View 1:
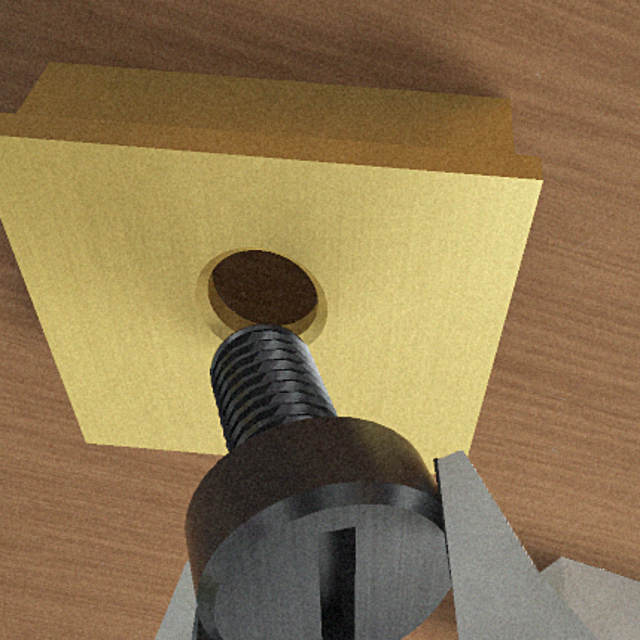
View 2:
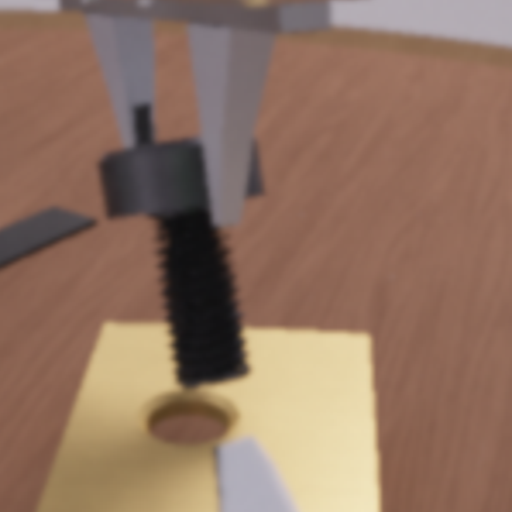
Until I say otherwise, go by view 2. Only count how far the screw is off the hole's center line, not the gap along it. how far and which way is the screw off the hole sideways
6 mm right
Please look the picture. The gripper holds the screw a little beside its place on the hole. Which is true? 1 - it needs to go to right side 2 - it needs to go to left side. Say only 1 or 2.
2
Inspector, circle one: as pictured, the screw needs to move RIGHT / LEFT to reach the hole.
Left
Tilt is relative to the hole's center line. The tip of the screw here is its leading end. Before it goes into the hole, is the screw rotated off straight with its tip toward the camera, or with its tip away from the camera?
It's rotated with its tip toward the camera.
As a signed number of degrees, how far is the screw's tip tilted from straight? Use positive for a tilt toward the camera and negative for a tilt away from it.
+21°
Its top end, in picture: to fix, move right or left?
right
